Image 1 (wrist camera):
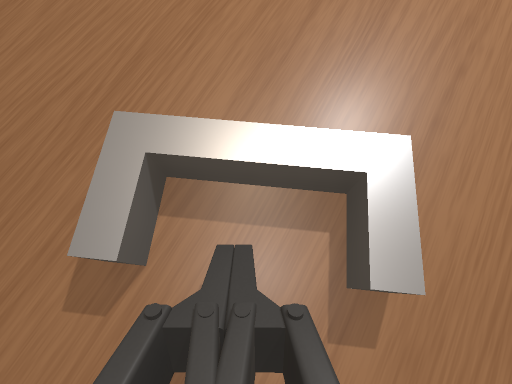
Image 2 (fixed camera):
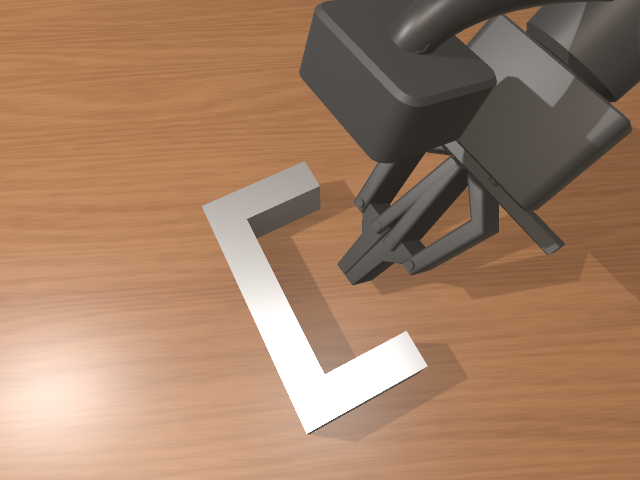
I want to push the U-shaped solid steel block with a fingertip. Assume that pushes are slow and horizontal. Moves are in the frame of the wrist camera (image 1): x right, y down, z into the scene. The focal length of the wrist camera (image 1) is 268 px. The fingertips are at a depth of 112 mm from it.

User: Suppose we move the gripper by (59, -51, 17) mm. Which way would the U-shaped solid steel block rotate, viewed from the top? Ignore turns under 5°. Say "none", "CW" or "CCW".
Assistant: CCW

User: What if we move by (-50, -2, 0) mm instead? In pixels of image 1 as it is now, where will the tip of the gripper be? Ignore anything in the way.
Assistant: (114, 260)

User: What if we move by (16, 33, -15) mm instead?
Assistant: (276, 368)
